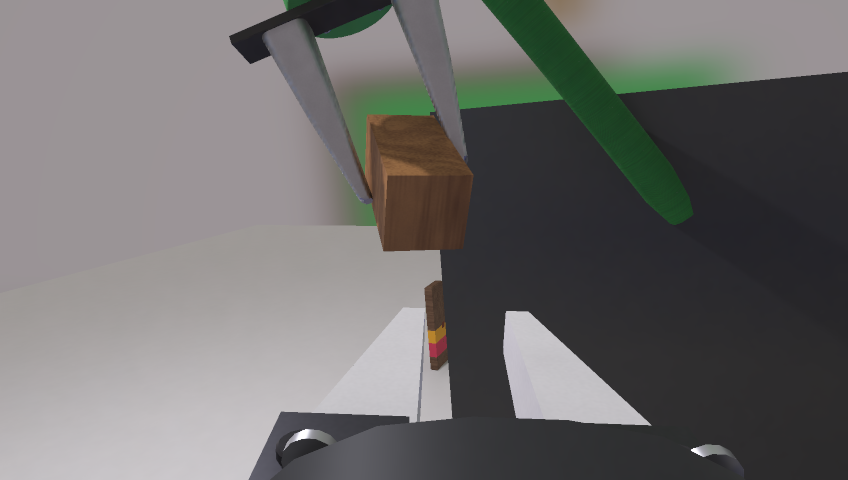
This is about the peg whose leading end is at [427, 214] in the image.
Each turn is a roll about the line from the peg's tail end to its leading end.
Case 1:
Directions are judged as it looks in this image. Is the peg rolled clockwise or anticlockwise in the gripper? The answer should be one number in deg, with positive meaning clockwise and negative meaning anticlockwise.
25
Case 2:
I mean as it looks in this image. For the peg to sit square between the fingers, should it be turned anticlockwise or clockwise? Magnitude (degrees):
25° anticlockwise
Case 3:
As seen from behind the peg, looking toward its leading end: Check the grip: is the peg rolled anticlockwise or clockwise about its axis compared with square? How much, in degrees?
25° anticlockwise
